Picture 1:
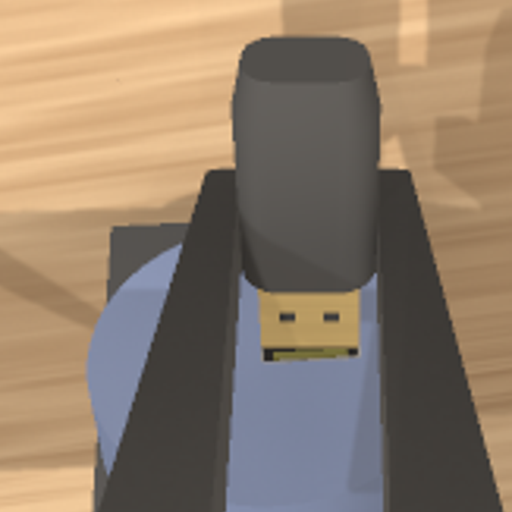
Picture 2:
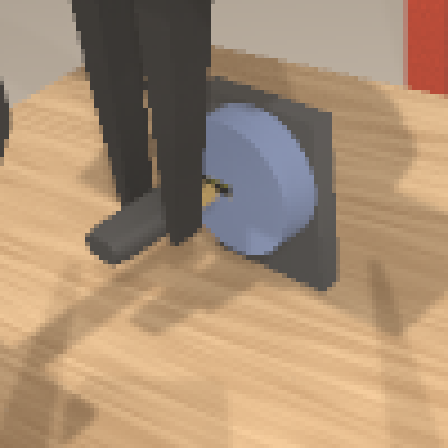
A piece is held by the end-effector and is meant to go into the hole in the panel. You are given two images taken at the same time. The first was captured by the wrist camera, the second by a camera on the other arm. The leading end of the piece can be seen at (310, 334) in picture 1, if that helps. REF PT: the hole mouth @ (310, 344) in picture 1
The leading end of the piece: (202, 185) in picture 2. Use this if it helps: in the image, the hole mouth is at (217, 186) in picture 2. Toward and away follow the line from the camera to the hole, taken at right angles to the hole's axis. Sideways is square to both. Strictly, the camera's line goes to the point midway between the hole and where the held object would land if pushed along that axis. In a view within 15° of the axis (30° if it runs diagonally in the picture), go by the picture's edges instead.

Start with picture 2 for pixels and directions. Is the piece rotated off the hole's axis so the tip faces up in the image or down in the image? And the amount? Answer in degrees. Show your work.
Tip at (202, 185)
30 mm back along its center line: (131, 230)
If it were straight, that would be at (131, 230)
The difference has a component of 0.0 px up in the image
At about 3.42 px/mm, that's 0.0 / 3.42 = 0.0 mm
Its tail end leans asin(0.0 / 30) = 0° that way
So: 0°

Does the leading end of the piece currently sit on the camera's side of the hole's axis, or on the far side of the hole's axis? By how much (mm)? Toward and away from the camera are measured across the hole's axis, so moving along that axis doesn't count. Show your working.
Picture 2: tip at (202, 185), hole at (217, 186)
Picture 1: tip at (310, 334), hole at (310, 344)
Let g be the gap along the axis, d the offset away from picture 2's camera, and s the offset downward in picture 2
s ≈ -2.6 mm
In picture 2 it looks 3.6 mm out along the axis: 0.81 g + 0.58 d = 3.6
In picture 1 it looks 0.0 mm across the axis (right is positive): 0.74 d - 0.67 s = 0.0
Solving: g = 6.1 mm, d = -2.4 mm
So: 2.4 mm to the camera's side

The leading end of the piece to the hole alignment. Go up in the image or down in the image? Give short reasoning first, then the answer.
Tip at (202, 185), hole at (217, 186)
Gap along the axis ≈ 6.1 mm
Pushed straight in, it lands at (216, 177)
Its miss has a component of 8.2 px up in the image
Scale that way ≈ 3.19 px/mm
Offset = 8.2 / 3.19 = 2.6 mm
So: down
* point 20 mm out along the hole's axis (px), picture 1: (308, 235)
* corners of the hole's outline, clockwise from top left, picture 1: (262, 333), (355, 328), (358, 356), (263, 361)
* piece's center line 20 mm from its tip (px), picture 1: (308, 218)
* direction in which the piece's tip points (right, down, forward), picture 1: [0.00, 0.70, 0.71]
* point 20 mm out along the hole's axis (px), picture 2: (171, 215)
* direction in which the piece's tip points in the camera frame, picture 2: [0.63, -0.41, 0.66]
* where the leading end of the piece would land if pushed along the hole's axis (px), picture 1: (310, 365)
